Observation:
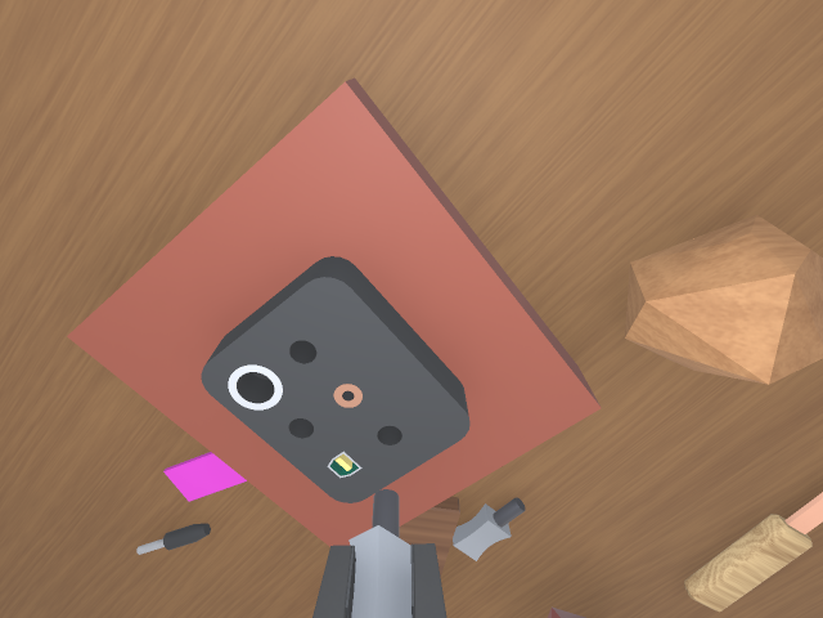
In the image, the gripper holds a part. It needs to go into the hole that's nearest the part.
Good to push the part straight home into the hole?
Not yet. Tilt the part's rear end 10° nearer to the camera, pivoting on its tip. Move the part 0.3 cm further from the camera. Then slide it straight in.
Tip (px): (386, 496)
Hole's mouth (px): (389, 435)
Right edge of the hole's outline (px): (401, 436)
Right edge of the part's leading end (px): (399, 496)
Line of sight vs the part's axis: 56°
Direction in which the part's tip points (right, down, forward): [-0.01, -0.59, 0.81]
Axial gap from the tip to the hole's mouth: 3.0 cm
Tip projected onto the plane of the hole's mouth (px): (389, 428)
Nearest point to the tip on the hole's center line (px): (386, 504)
